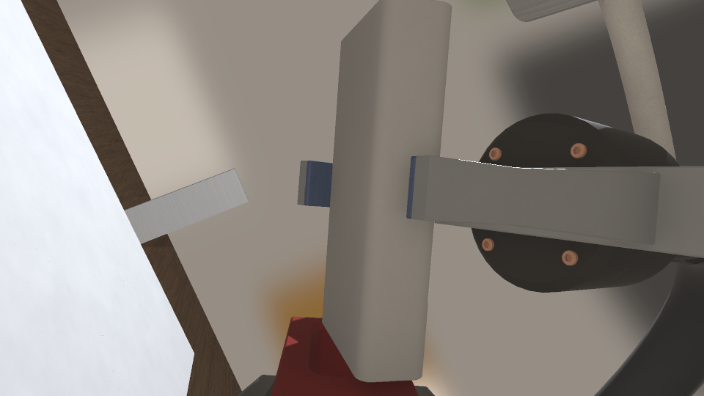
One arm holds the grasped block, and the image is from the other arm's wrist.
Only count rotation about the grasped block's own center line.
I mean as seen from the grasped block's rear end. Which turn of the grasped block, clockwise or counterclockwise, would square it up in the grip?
counterclockwise
